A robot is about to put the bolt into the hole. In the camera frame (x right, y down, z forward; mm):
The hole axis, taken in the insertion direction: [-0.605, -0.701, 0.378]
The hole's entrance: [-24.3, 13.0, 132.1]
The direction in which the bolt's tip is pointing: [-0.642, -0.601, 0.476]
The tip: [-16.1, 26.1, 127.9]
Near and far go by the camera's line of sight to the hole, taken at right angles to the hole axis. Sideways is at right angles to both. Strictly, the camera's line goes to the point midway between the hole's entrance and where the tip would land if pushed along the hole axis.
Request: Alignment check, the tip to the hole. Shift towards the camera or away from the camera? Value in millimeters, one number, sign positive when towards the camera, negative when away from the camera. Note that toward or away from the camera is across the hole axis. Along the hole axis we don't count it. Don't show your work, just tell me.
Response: 2.4
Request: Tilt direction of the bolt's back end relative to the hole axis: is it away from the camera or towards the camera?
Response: Towards
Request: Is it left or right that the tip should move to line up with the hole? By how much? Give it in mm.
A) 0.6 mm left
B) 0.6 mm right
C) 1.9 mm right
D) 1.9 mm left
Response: C
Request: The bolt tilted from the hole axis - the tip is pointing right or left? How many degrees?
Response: 4° left
